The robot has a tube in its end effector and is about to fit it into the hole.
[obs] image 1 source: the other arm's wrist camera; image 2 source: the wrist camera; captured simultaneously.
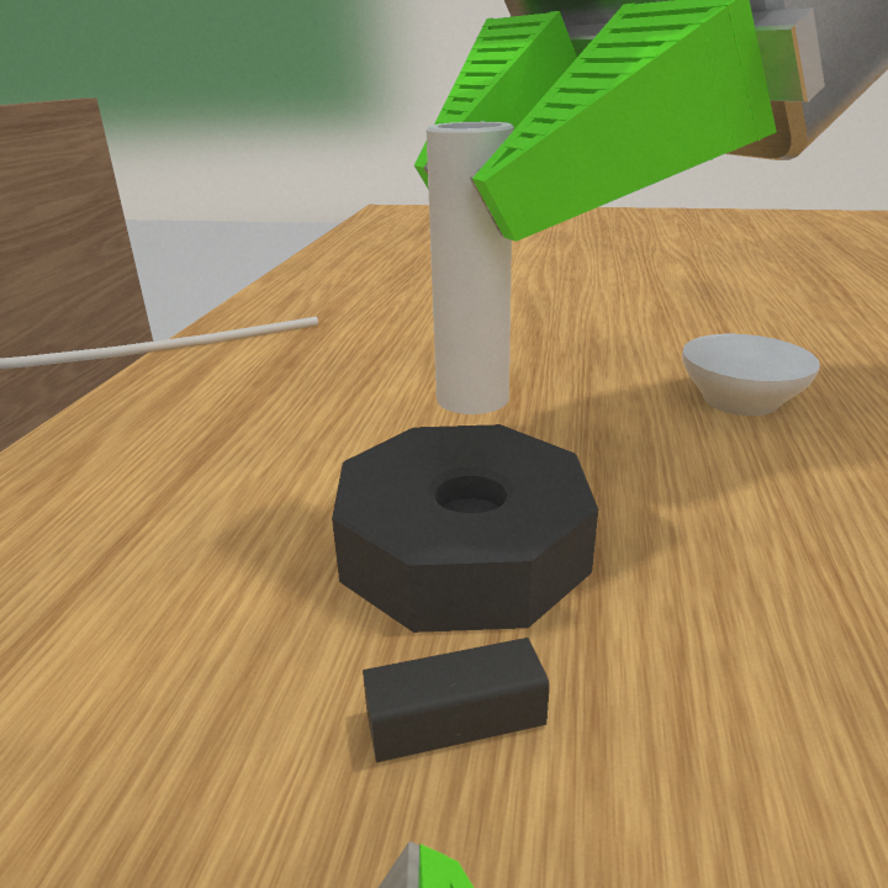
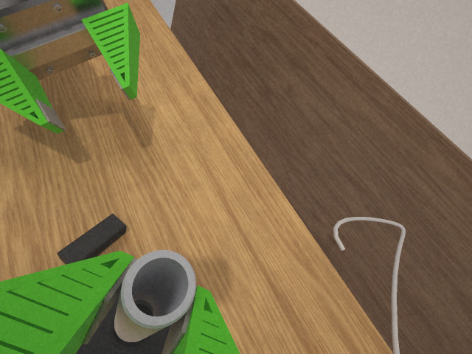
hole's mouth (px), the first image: [470, 488]
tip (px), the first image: [472, 397]
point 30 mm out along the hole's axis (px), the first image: [470, 398]
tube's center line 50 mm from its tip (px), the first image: [470, 212]
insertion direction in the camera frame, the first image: [0.02, 0.88, 0.48]
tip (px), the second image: [137, 317]
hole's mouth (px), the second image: [134, 324]
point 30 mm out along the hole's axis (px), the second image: [139, 318]
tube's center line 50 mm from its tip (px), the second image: [151, 298]
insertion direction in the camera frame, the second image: [-0.42, 0.57, 0.71]
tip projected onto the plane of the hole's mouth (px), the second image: [132, 323]
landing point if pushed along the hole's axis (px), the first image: [472, 490]
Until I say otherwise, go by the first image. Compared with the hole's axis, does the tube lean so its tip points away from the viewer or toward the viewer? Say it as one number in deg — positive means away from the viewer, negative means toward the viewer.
0
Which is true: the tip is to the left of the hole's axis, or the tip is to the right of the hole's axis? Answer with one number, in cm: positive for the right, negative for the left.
0.1
